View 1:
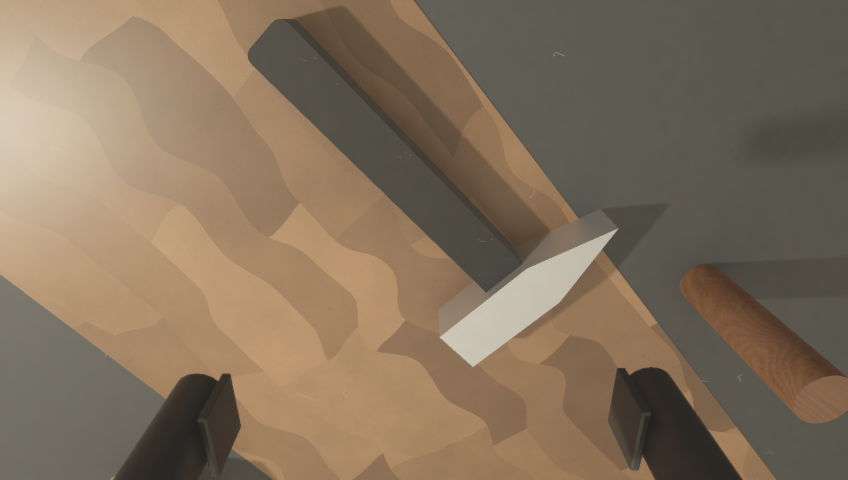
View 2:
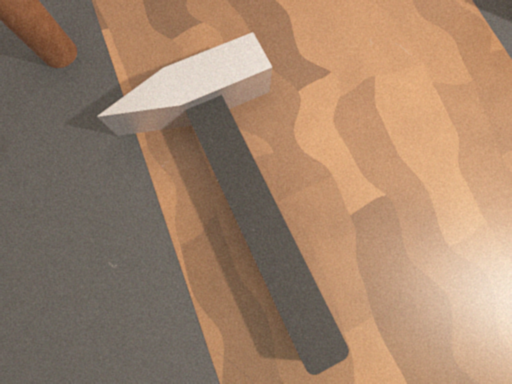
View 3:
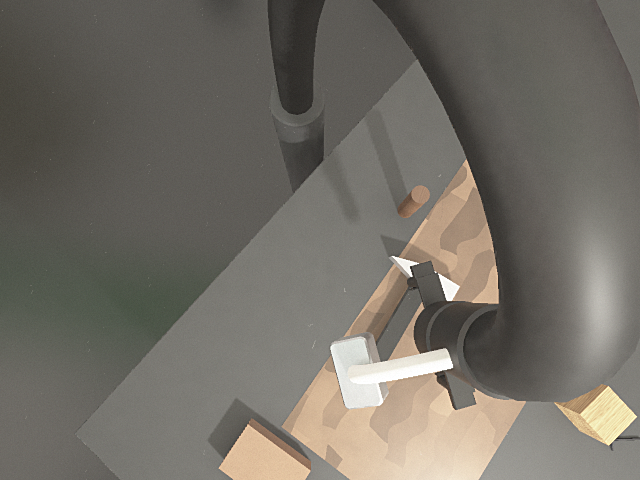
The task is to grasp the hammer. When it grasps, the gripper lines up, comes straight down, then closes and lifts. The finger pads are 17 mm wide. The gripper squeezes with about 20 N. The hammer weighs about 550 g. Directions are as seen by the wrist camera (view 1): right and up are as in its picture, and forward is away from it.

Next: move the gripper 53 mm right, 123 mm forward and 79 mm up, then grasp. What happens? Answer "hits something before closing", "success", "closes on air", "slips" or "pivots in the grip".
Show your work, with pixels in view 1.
Open fingertips: (437, 160) and (626, 158)
Their height above the table: 14 mm
Way in: a finger hits the hammer at (435, 179).
Answer: hits something before closing

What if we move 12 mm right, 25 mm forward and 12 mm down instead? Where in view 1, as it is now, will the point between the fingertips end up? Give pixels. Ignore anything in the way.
(466, 409)

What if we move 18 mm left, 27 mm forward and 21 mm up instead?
(364, 299)
